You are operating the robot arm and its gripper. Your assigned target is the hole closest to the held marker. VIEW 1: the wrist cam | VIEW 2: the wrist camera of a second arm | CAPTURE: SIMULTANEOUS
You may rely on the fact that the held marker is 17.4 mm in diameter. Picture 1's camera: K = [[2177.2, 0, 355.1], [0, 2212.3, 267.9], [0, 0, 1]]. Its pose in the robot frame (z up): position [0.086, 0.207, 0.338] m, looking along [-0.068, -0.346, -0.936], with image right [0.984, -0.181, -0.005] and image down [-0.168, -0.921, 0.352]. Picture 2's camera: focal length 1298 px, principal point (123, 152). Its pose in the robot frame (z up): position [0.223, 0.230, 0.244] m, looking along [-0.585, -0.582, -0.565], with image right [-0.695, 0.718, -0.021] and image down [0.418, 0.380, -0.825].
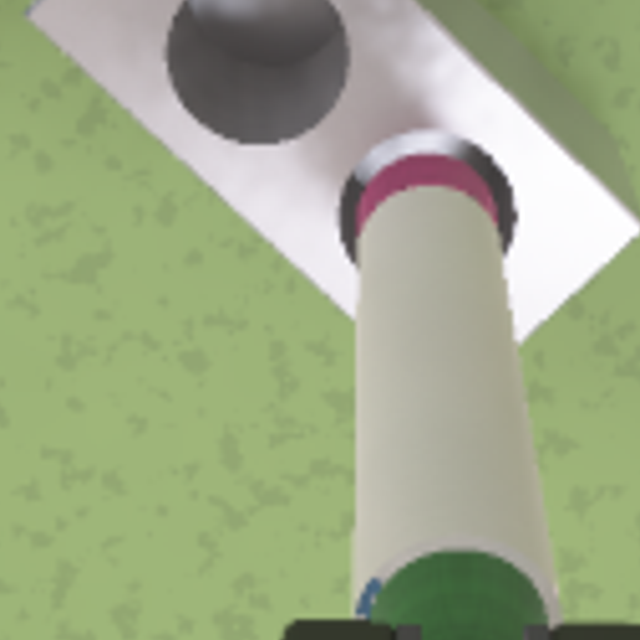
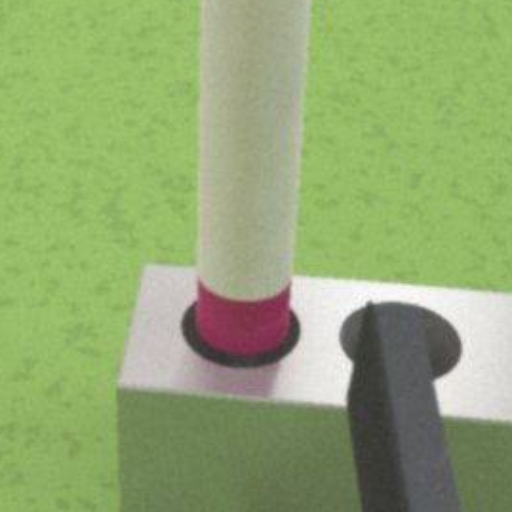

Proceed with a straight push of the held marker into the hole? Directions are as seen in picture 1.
Yes. It's lined up and straight, so push it straight in.
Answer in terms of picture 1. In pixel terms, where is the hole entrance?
(427, 217)
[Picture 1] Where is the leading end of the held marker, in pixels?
(426, 216)
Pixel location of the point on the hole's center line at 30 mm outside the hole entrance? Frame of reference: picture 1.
(434, 306)
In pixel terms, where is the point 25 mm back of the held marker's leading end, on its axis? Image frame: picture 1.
(432, 288)
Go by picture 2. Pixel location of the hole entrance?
(240, 326)
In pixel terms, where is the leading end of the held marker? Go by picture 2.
(242, 326)
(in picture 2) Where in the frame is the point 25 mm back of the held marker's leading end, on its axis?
(246, 221)
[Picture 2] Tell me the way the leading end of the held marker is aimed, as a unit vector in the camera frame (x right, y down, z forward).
[0.02, 0.82, 0.56]
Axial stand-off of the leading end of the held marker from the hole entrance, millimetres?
0 mm
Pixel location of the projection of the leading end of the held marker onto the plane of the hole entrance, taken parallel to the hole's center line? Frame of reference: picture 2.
(242, 326)
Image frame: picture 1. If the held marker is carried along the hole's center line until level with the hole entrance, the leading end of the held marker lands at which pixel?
(426, 216)
